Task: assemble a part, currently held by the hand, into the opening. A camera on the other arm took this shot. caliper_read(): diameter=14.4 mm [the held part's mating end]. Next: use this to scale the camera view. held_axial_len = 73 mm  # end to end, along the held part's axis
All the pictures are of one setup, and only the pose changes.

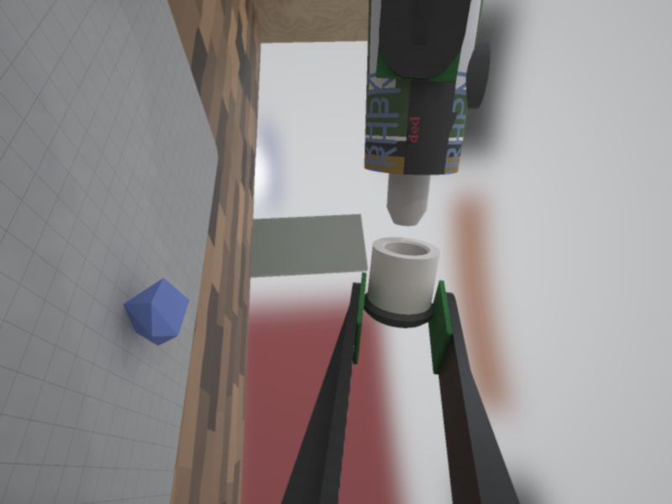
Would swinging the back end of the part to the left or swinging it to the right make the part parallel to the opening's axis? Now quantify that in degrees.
Right, 3 degrees

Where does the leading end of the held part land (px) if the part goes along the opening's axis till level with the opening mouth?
(402, 241)

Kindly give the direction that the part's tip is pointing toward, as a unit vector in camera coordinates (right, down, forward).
[-0.02, 0.94, 0.34]

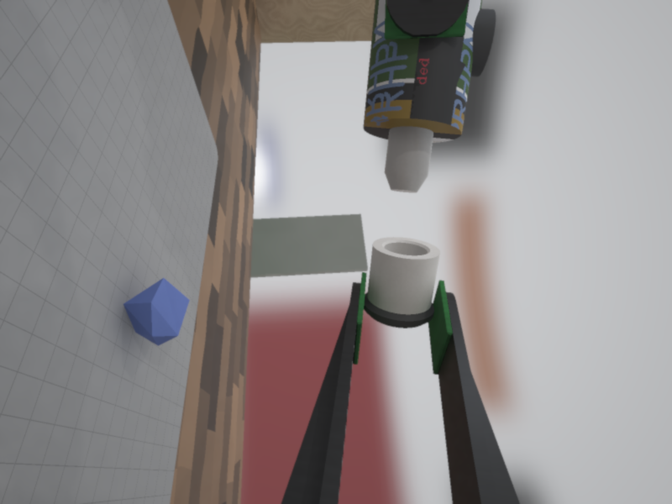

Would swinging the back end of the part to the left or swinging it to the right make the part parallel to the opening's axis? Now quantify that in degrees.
Right, 1 degree

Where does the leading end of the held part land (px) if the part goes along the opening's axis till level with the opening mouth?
(396, 246)

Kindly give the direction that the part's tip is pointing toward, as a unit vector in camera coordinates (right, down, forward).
[-0.10, 0.99, 0.10]
